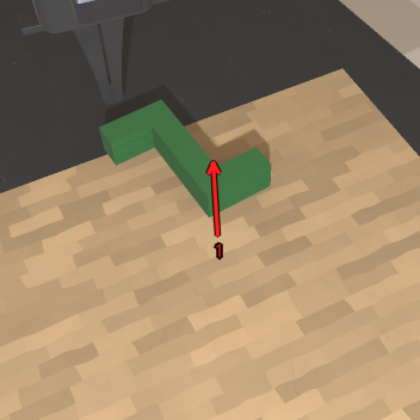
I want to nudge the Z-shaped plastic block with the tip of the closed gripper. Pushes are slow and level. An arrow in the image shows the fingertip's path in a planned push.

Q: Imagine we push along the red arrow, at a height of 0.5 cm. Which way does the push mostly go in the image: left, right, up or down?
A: up

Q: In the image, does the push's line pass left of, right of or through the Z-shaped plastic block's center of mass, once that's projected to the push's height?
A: Right of it

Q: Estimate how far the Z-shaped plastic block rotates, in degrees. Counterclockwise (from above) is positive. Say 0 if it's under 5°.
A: 18
